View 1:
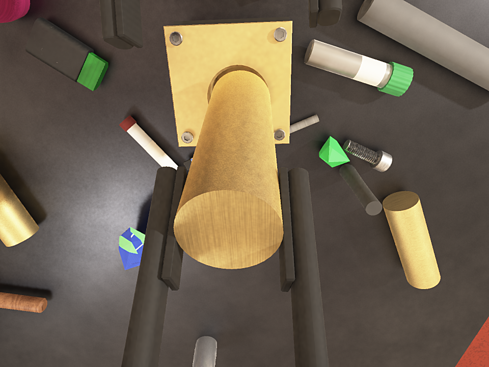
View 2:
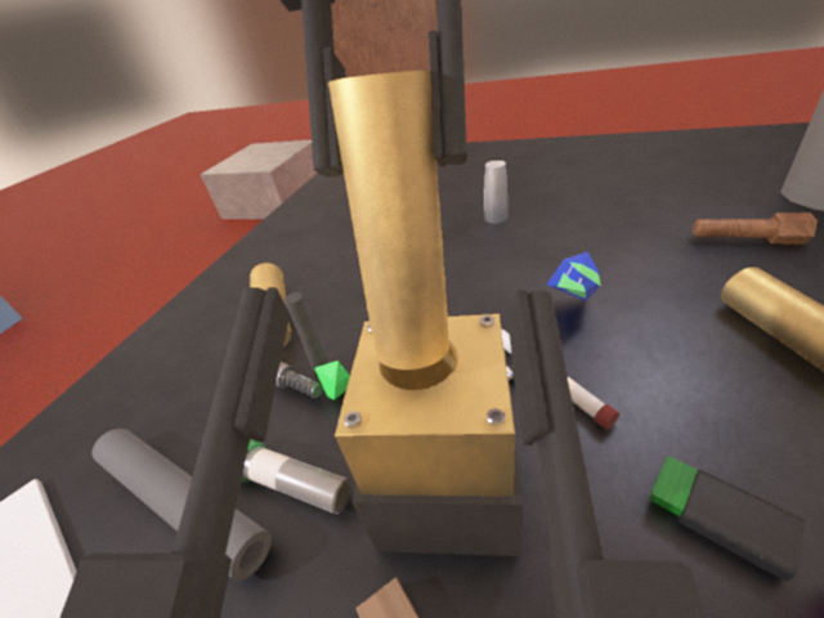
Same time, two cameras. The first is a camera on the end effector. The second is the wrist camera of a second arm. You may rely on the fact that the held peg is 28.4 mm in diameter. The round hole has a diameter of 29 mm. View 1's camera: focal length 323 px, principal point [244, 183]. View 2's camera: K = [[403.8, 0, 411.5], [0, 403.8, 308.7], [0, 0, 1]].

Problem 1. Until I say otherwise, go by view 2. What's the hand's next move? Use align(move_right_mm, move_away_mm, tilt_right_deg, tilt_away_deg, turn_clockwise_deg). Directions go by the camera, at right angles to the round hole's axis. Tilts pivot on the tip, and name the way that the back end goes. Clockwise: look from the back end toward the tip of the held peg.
align(1.4, -0.3, -4, -11, 0)
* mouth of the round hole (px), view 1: [238, 97]
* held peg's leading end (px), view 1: [240, 100]
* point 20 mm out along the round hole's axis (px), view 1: [237, 105]
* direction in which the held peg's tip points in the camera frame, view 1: [0.03, -0.59, 0.81]
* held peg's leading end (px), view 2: [412, 347]
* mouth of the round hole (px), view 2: [418, 359]
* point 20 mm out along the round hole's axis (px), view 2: [410, 320]
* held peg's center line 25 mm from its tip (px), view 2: [404, 287]
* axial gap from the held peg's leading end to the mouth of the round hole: 6.9 mm
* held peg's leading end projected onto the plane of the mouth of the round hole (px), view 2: [414, 359]
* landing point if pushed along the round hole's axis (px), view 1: [241, 97]
